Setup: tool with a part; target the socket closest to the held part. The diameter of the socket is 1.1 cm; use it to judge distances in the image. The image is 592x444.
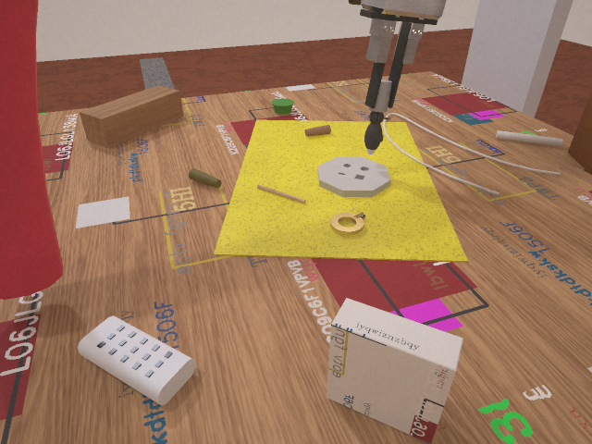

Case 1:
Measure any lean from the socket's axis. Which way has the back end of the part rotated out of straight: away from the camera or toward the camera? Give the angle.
Away from the camera, 10°
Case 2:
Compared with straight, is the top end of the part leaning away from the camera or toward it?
Away
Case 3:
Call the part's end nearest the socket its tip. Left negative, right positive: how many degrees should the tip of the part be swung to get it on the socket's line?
3°
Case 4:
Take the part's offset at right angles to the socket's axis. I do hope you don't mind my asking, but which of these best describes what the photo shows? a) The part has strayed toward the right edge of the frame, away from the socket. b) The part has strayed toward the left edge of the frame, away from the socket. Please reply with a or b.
a
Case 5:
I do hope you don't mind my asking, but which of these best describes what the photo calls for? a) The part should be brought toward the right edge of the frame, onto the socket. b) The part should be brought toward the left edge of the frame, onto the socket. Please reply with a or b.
b
